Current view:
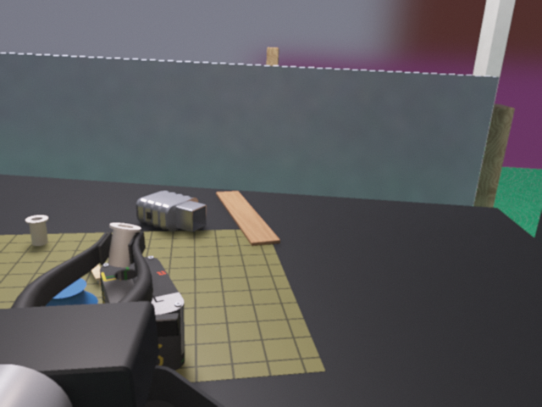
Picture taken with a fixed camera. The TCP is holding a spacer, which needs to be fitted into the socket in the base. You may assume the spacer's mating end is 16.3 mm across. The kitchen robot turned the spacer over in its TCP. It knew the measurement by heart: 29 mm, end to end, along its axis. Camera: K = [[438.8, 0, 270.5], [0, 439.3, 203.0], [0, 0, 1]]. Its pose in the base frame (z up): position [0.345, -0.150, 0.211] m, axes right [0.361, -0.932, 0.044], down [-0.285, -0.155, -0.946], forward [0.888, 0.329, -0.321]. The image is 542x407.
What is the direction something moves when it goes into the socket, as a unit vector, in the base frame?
[0.00, 0.00, -1.00]
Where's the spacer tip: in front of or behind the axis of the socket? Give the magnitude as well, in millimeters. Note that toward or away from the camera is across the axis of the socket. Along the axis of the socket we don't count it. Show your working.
Tip at (119, 264), socket at (126, 274)
Gap along the axis ≈ 11.0 mm
Pushed straight in, it lands at (120, 277)
Its miss has a component of 2.5 px toward the viewer
Scale that way ≈ 0.61 px/mm
Offset = 2.5 / 0.61 = 4.1 mm
Final answer: 4.1 mm in front
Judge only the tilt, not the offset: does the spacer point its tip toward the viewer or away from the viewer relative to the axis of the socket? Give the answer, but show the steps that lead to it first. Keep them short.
If it were straight, the spacer would be seen about 64° from end-on
It's seen about 76° from end-on
Its top leans 76 - 64 = 12° away from the viewer, so its tip points toward the viewer
Final answer: toward
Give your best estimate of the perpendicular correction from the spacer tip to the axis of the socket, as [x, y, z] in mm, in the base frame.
[6.1, -0.8, 0.0]
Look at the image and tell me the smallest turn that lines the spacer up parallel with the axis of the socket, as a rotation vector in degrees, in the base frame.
[-2, -17, 0]
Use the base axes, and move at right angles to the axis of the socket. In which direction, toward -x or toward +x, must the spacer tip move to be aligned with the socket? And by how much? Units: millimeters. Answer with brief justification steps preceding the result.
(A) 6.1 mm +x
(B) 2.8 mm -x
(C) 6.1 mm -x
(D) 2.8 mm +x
Move to the right ≈ 4.6 mm, along [0.65, -0.76, 0.00]
Move away from the viewer ≈ 4.1 mm, along [0.76, 0.65, 0.00]
x: 4.6 × 0.65 + 4.1 × 0.76 = 6.1 mm
Final answer: A
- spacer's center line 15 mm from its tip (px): (122, 244)
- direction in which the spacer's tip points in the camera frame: [-0.18, 0.98, 0.06]
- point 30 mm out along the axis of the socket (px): (123, 238)
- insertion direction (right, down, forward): [-0.04, 0.95, 0.32]
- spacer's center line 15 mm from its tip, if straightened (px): (117, 245)
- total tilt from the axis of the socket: 17°
